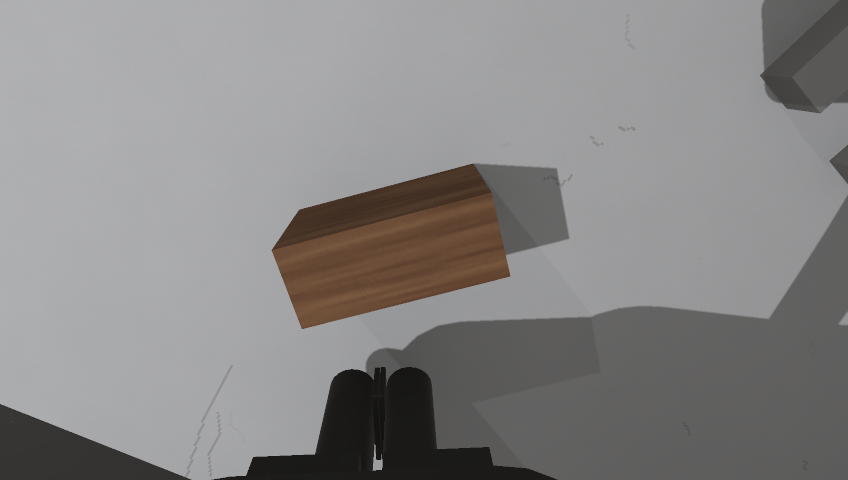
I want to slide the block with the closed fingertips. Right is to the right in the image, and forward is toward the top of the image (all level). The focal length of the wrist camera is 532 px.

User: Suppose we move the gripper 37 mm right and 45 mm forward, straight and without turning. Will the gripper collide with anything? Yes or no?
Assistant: Yes
